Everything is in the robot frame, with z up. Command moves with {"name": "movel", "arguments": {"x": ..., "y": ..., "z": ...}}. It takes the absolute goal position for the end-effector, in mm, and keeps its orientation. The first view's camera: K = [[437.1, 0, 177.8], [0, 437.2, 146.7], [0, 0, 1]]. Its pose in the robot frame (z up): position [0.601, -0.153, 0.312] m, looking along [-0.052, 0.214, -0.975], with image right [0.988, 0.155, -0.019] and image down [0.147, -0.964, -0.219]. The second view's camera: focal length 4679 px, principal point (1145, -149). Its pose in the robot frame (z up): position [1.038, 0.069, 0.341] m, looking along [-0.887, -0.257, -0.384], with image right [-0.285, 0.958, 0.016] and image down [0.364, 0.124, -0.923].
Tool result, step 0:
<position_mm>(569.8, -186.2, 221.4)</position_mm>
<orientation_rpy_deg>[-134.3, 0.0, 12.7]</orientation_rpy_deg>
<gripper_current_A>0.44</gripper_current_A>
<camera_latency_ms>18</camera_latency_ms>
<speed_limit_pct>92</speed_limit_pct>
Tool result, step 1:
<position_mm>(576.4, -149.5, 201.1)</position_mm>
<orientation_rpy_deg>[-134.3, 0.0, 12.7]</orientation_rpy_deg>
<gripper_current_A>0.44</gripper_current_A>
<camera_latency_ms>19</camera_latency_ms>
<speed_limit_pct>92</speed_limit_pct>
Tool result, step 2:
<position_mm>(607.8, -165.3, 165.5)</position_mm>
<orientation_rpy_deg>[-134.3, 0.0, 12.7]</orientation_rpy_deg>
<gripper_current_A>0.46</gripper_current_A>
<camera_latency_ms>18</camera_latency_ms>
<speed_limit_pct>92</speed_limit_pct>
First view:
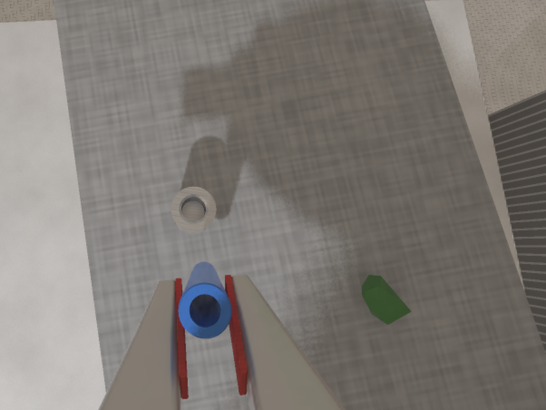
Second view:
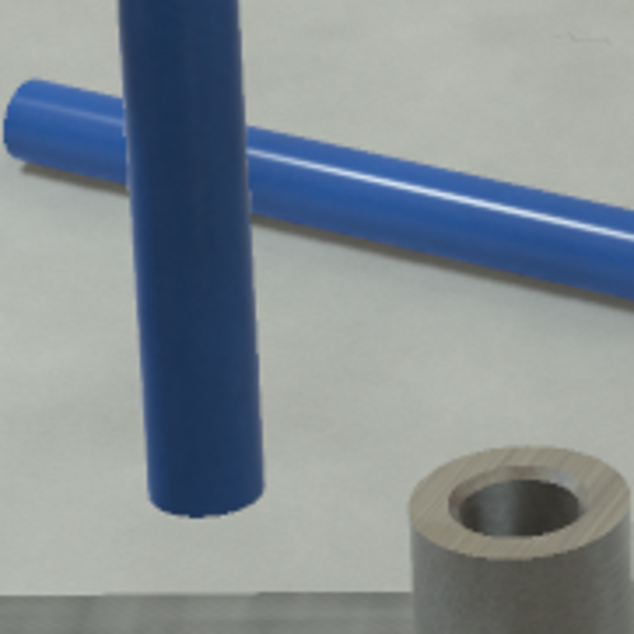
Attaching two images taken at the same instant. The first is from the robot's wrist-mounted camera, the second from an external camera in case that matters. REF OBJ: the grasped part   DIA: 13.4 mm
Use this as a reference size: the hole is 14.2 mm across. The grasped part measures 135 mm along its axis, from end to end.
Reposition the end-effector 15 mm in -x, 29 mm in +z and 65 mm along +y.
{"name": "movel", "arguments": {"x": 592.8, "y": -100.3, "z": 194.5}}
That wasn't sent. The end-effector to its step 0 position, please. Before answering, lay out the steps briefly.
Now at (607.8, -165.3, 165.5)
Move by (-38.0, -20.9, 55.9)
x: 607.8 - 38.0 = 569.8
y: -165.3 - 20.9 = -186.2
z: 165.5 + 55.9 = 221.4
Answer: {"name": "movel", "arguments": {"x": 569.8, "y": -186.2, "z": 221.4}}
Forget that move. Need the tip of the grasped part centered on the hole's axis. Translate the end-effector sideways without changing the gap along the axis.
{"name": "movel", "arguments": {"x": 596.8, "y": -130.6, "z": 165.5}}
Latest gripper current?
0.46 A
